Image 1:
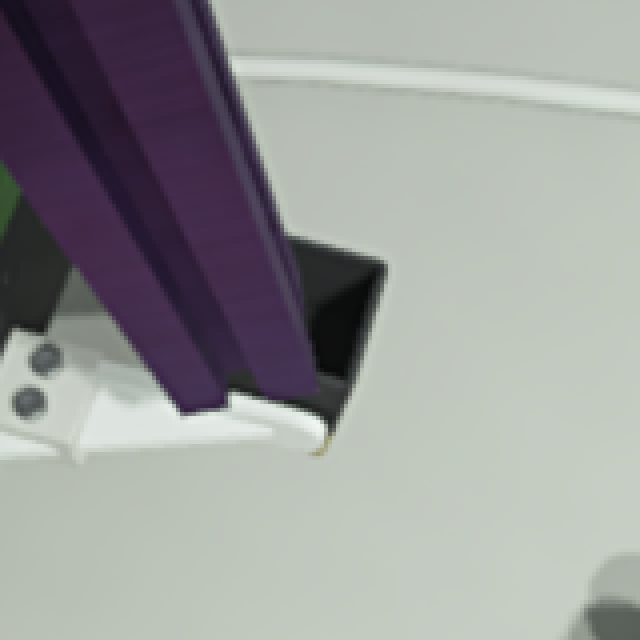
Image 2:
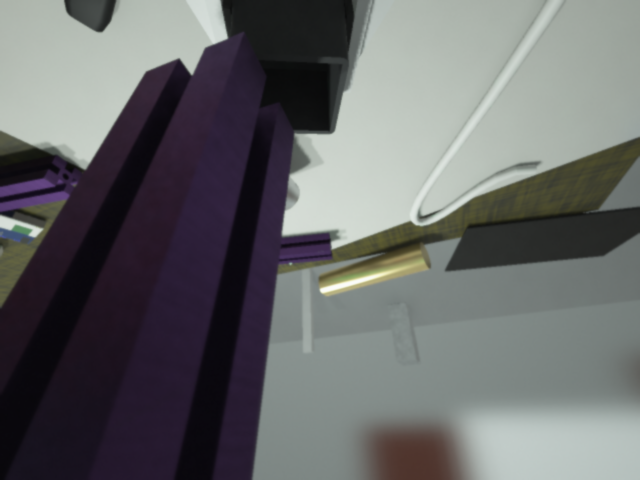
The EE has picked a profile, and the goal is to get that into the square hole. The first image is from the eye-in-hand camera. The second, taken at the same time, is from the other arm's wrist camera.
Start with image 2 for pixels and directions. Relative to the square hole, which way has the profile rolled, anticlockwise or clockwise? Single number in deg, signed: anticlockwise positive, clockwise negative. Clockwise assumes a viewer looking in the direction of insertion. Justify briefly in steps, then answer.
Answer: Across its tip, its midline runs from (191, 52) to (253, 144)
Matched to the square hole, that would run from (215, 49) to (235, 145)
So it's rolled about 24° anticlockwise
=> 24
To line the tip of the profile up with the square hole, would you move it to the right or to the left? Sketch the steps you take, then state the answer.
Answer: Tip at (226, 104), square hole at (290, 100)
Gap along the axis ≈ 7.2 mm
Pushed straight in, it lands at (228, 75)
Its miss has a component of 62.5 px to the left
Scale that way ≈ 4.82 px/mm
Offset = 62.5 / 4.82 = 13.0 mm
=> Right
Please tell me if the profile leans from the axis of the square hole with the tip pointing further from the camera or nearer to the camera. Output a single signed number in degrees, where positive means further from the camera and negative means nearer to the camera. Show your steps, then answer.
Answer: If it were straight, the profile would be seen about 50° from end-on
It's seen about 38° from end-on
Its rear end leans 50 - 38 = 12° nearer to the camera, so its tip points further from the camera
=> 12
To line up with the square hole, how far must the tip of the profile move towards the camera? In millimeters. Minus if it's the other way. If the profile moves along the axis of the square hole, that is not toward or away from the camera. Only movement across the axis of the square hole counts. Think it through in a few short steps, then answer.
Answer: Image 2: tip at (226, 104), square hole at (290, 100)
Image 1: tip at (240, 342), square hole at (299, 304)
Let g be the gap along the axis, d the offset away from image 2's camera, and s the offset to the right in image 2
s ≈ -13.0 mm
In image 2 it looks 1.1 mm out along the axis: 0.74 g + 0.67 d + 0.08 s = 1.1
In image 1 it looks -6.7 mm across the axis (right is positive): 0.99 d + 0.15 s = -6.7
Solving: g = 7.2 mm, d = -4.8 mm
=> -4.8
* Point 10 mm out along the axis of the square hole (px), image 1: (307, 274)
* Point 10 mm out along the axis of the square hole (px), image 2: (290, 138)
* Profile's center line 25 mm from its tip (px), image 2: (193, 207)
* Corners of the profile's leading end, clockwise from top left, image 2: (145, 71), (244, 31), (294, 132), (215, 154)
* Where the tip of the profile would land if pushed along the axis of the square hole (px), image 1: (236, 361)
